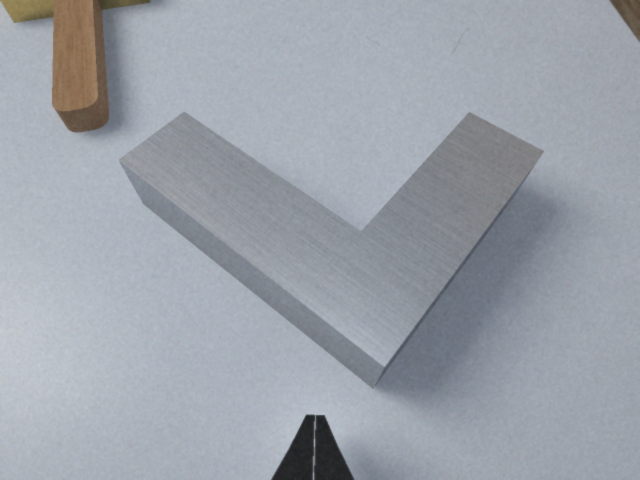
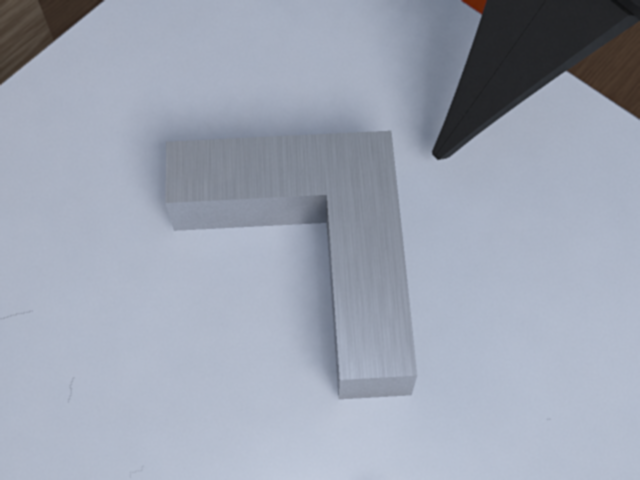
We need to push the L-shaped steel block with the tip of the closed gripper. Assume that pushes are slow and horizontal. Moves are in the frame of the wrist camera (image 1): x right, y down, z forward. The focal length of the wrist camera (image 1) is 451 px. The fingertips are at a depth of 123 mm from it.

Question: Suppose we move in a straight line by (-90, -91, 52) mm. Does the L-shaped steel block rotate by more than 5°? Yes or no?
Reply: No
